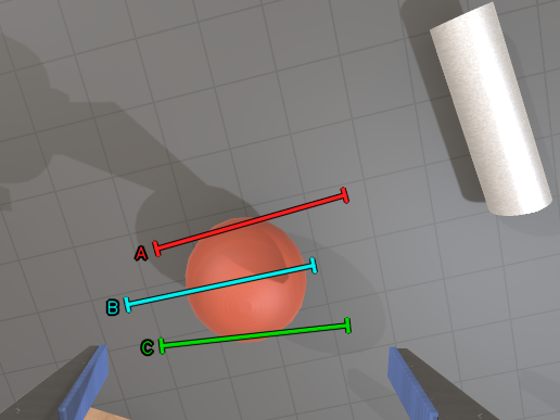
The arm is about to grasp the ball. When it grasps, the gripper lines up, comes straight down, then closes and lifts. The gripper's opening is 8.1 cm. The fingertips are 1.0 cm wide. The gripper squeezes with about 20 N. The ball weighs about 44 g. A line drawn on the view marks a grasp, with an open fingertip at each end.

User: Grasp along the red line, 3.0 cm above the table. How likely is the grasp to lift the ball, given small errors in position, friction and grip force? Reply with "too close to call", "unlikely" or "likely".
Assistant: unlikely
